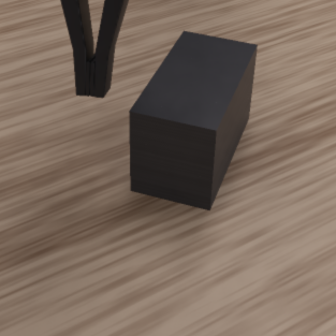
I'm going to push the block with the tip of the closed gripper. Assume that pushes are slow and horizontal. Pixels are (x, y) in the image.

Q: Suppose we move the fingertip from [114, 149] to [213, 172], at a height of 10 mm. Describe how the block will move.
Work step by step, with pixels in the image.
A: In the image, it goes mostly right.
The center of mass is at [196, 115]. Projected to the push's height, it's at [194, 138].
The push's line passes below the center of mass.
Pushing right, below the center of mass, turns it counterclockwise.
Answer: It slides, and turns counterclockwise by about 40° (seen from above).
